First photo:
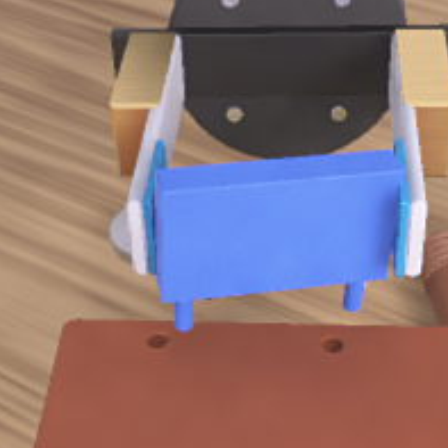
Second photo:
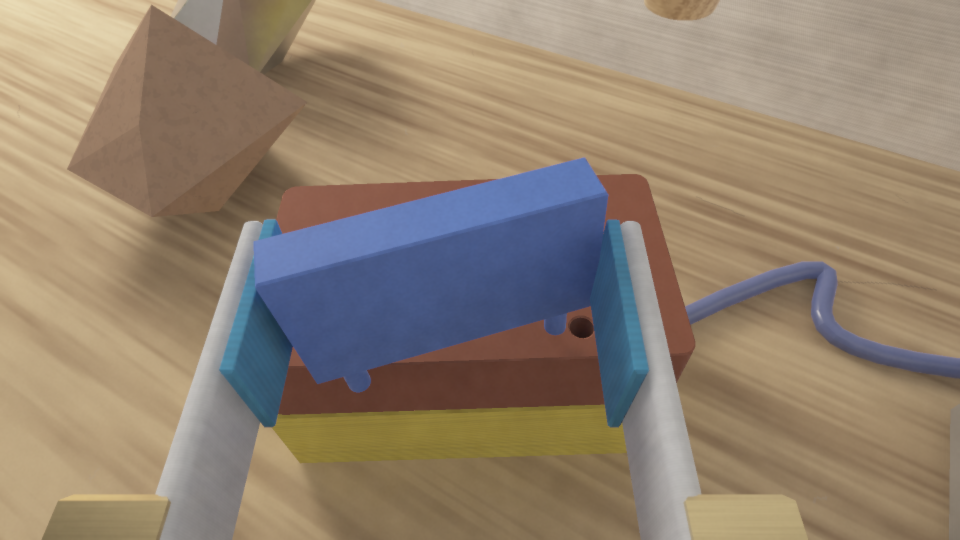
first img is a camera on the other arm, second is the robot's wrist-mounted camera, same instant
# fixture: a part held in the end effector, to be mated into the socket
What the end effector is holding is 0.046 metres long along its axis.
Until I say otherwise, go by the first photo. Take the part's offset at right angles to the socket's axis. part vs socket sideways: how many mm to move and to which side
6.3 mm, left

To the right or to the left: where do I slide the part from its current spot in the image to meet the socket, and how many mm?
To the left, 6.3 mm

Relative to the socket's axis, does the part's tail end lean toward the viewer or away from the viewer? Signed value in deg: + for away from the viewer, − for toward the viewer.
-1

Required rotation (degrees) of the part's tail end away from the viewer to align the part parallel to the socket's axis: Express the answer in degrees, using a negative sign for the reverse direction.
1

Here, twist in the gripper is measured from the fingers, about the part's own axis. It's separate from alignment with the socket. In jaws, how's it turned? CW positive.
-16°

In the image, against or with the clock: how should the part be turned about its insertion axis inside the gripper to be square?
with the clock

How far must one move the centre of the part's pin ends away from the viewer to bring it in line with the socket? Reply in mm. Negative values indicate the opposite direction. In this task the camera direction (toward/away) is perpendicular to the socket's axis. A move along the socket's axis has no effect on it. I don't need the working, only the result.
-7.8

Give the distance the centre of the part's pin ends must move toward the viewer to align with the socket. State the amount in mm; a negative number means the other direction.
7.8

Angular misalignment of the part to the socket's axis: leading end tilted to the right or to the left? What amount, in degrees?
3° left

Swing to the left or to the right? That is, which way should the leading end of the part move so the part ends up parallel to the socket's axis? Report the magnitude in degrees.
3° right

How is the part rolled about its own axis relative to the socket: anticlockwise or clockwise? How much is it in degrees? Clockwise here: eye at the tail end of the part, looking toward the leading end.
15° anticlockwise

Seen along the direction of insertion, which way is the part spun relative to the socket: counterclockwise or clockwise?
It's spun counterclockwise.
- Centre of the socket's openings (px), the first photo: (244,342)
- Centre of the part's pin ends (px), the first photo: (268,316)
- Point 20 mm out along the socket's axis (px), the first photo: (244,282)
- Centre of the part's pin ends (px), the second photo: (459,354)
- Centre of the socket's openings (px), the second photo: (485,330)
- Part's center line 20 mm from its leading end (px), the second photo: (449,305)
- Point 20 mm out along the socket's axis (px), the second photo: (483,280)
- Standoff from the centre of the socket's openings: 2.4 mm
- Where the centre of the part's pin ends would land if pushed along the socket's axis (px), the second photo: (460,359)
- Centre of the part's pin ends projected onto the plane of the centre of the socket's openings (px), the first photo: (268,323)

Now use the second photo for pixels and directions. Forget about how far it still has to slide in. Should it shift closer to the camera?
No

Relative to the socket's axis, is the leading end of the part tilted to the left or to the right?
Right
